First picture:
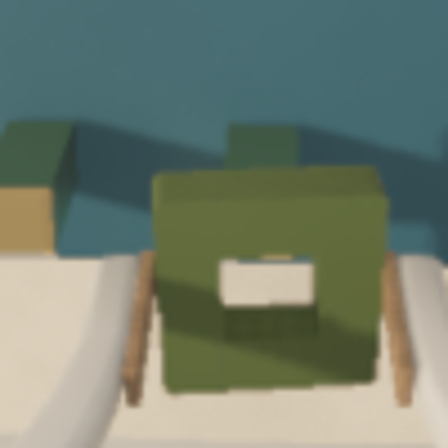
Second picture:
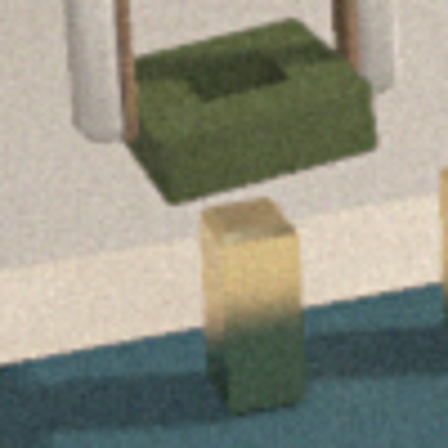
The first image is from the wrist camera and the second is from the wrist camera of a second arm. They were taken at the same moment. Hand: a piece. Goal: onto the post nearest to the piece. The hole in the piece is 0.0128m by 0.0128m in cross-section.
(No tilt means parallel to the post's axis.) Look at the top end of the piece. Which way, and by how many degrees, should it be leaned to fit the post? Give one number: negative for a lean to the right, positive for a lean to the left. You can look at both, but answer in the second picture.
-5°
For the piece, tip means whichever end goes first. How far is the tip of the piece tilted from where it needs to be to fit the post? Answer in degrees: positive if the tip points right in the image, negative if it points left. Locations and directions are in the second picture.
+5°
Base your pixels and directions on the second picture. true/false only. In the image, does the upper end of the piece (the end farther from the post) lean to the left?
true
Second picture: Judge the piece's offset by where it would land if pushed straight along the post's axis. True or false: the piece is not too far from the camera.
True
